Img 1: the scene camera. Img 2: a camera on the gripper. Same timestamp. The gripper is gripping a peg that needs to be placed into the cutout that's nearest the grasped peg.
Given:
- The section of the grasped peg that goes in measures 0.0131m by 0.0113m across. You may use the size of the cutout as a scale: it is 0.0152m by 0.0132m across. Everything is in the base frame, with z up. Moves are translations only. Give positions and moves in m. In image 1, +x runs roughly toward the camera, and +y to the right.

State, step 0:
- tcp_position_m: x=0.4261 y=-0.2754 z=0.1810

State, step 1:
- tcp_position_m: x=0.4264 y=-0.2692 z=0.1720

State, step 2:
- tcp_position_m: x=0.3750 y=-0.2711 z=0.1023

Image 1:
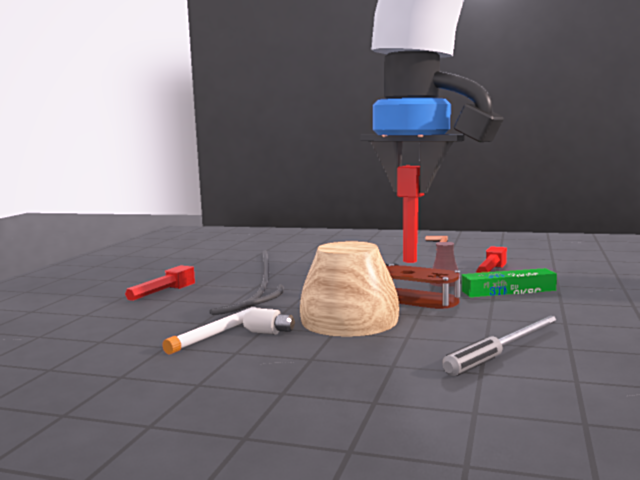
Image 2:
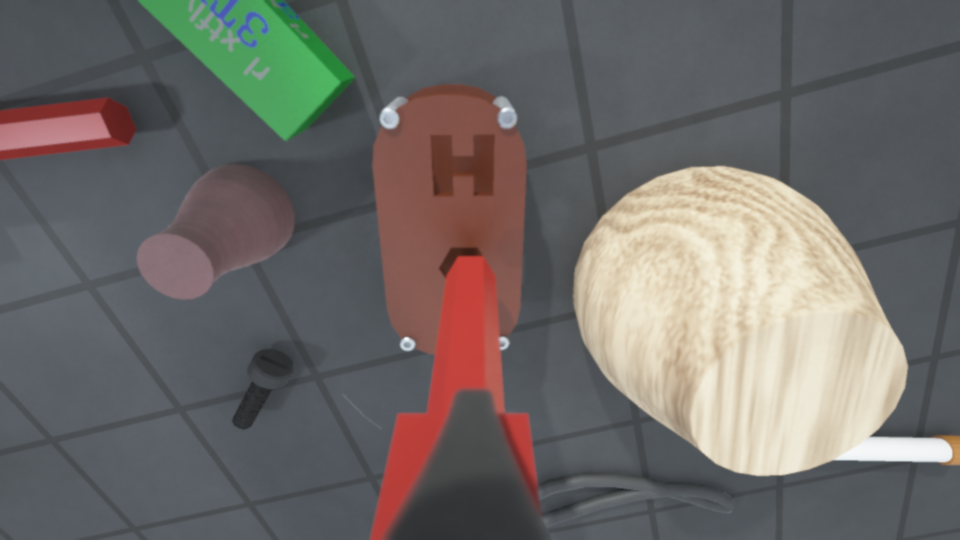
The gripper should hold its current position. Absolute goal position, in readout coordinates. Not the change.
x=0.3750 y=-0.2711 z=0.1023
